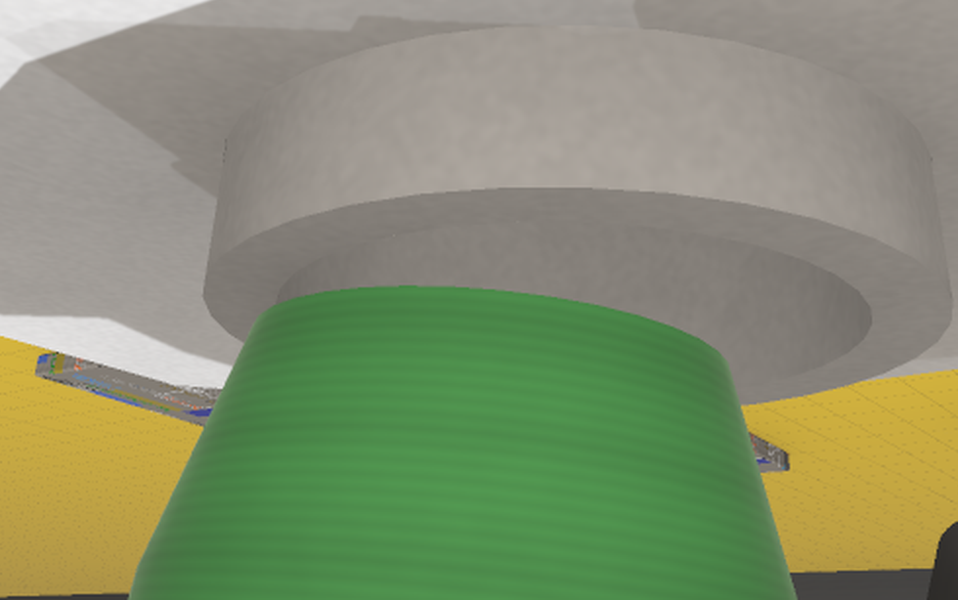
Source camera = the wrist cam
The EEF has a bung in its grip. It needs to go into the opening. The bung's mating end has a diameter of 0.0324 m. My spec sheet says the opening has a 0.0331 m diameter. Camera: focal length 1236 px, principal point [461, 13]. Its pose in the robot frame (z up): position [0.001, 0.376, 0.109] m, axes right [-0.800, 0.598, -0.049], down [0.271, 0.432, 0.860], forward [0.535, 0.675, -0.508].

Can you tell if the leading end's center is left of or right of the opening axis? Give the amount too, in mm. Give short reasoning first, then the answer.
Leading end at [488, 359], opening at [567, 328]
Gap along the axis ≈ 2.6 mm
Pushed straight in, it lands at [490, 311]
Its miss has a component of 78.0 px left
Scale that way ≈ 17.87 px/mm
Offset = 78.0 / 17.87 = 4.4 mm
So: 4.4 mm left

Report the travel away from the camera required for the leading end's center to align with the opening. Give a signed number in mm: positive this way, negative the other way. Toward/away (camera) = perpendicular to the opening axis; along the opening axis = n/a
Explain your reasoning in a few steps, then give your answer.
Leading end at [488, 359], opening at [567, 328]
Gap along the axis ≈ 2.6 mm
Pushed straight in, it lands at [490, 311]
Its miss has a component of 14.1 px toward the camera
Scale that way ≈ 5.29 px/mm
Offset = 14.1 / 5.29 = 2.7 mm
So: +2.7

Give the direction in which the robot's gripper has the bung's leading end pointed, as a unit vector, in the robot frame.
[-0.05, 0.01, -1.00]

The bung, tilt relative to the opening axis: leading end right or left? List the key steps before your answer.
Leading end at [488, 359]
10 mm back along its center line: [472, 559]
If it were straight, that would be at [481, 559]
The difference has a component of 9.2 px left
At about 19.94 px/mm, that's 9.2 / 19.94 = 0.5 mm
Its tail end leans asin(0.5 / 10) = 3° that way, so its leading end points right
So: Right

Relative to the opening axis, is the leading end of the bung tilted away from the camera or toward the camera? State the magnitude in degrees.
1° toward

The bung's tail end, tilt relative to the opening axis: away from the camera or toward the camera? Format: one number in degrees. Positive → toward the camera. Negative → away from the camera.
-1

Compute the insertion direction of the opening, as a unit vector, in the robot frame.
[0.00, 0.00, -1.00]

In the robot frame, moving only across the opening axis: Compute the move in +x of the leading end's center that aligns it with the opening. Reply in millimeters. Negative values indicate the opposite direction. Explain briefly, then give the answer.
Move right ≈ 4.4 mm, along [-0.83, 0.57, 0.00]
Move away from the camera ≈ 2.7 mm, along [0.57, 0.83, 0.00]
x: 4.4 × -0.83 + 2.7 × 0.57 = -2.1 mm
So: -2.1

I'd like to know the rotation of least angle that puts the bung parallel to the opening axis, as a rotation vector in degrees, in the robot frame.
[-1, -3, 0]

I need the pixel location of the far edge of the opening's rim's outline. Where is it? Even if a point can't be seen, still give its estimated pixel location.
[560, 398]
